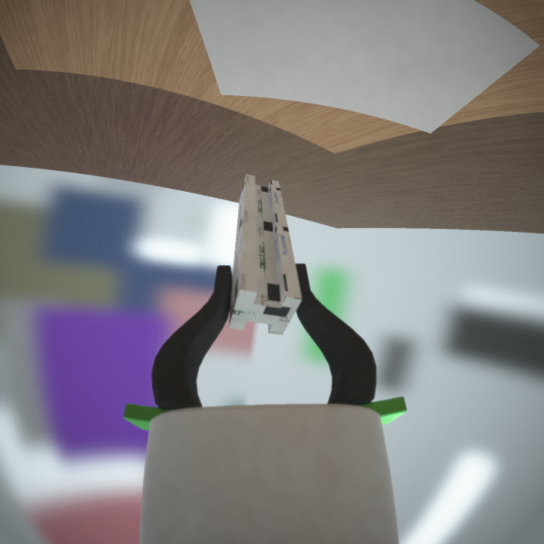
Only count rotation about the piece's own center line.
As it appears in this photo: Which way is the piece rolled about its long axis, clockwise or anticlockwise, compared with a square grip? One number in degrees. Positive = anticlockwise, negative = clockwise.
-16

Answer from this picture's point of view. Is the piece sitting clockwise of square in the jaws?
Yes

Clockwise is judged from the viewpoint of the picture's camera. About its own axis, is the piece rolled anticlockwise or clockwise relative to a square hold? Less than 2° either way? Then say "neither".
Clockwise

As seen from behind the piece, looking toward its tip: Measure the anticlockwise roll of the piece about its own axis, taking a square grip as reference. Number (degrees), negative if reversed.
-16
